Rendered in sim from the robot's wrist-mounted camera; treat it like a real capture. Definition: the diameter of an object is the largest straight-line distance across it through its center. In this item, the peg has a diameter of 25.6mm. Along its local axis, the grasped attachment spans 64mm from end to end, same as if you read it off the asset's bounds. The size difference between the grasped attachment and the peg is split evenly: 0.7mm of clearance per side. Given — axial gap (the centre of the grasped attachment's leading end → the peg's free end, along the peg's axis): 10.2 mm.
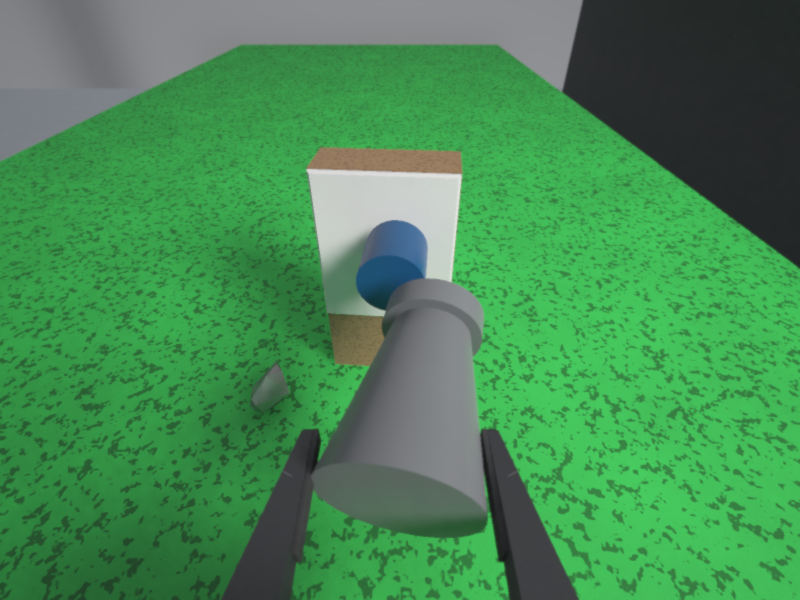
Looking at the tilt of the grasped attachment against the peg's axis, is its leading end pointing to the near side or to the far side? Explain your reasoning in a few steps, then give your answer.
Leading end at (435, 314)
50 mm back along its center line: (407, 449)
If it were straight, that would be at (431, 441)
The difference has a component of 12.6 px to the far side
At about 2.15 px/mm, that's 12.6 / 2.15 = 5.9 mm
Its tail end leans asin(5.9 / 50) = 7° that way, so its leading end points to the near side
Answer: Near side
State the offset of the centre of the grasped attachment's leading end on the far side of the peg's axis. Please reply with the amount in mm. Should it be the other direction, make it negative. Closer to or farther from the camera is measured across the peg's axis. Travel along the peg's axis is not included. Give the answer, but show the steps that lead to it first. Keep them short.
Leading end at (435, 314), peg at (390, 284)
Gap along the axis ≈ 10.2 mm
Pushed straight on, it lands at (435, 296)
Its miss has a component of 6.6 px to the far side
Scale that way ≈ 2.16 px/mm
Offset = 6.6 / 2.16 = 3.1 mm
Answer: 3.1
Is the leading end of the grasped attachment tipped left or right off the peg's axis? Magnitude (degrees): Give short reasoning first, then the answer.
Leading end at (435, 314)
50 mm back along its center line: (407, 449)
If it were straight, that would be at (431, 441)
The difference has a component of 22.1 px left
At about 3.85 px/mm, that's 22.1 / 3.85 = 5.7 mm
Its tail end leans asin(5.7 / 50) = 7° that way, so its leading end points right
Answer: 7 degrees right
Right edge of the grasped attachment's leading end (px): (483, 323)
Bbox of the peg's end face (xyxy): [355, 255, 425, 311]
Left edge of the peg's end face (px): (355, 281)
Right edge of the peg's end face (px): (425, 288)
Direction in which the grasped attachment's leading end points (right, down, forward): [0.21, -0.70, 0.69]
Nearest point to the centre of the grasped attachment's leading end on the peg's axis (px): (387, 302)
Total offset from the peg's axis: 17.2 mm
